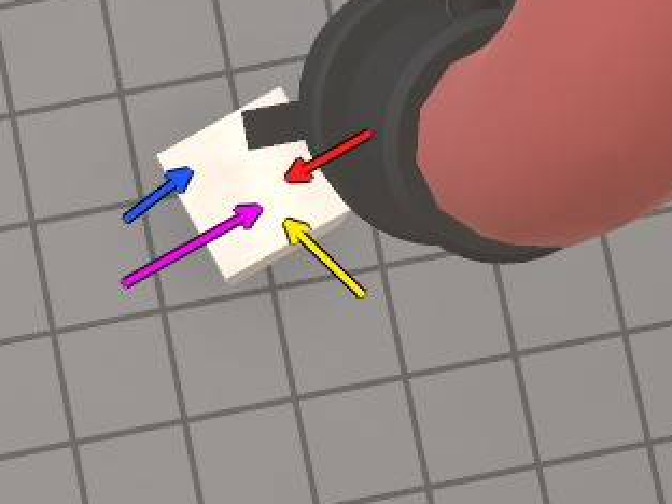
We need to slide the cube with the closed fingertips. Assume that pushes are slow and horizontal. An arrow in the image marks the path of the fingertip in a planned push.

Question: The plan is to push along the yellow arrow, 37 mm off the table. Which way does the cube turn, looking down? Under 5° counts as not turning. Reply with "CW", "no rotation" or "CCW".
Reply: no rotation
